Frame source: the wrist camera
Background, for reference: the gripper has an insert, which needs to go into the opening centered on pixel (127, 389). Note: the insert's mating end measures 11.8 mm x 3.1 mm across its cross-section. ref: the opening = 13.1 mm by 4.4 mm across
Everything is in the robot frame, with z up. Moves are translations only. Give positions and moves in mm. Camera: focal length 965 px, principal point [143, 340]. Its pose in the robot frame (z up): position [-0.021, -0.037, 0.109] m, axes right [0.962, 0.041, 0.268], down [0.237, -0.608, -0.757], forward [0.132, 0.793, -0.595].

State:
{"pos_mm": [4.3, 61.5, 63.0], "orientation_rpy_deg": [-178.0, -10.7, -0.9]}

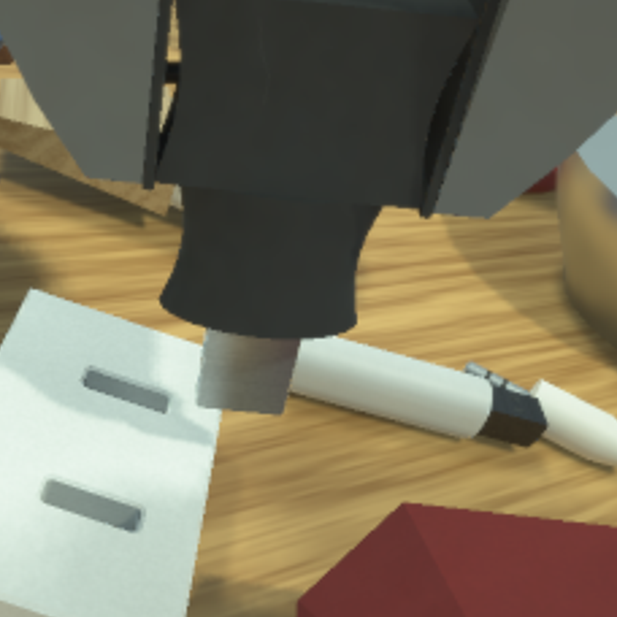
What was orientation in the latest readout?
[-178.0, -10.7, -0.9]

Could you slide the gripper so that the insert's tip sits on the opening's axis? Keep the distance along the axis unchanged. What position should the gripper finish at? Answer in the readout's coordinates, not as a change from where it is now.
[-8.8, 72.2, 63.0]

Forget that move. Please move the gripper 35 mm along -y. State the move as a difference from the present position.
[0.0, -35.0, 0.0]
